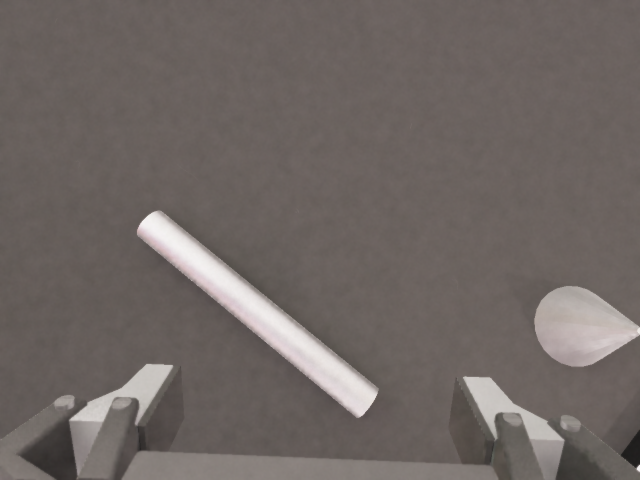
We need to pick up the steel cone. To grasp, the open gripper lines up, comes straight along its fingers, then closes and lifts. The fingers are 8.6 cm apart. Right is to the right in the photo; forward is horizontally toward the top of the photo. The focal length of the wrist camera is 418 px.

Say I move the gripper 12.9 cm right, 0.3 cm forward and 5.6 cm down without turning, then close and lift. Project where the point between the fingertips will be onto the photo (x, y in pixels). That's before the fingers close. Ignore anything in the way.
[603, 364]

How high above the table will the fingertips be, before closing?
1.9 cm

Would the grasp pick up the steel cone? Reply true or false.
false
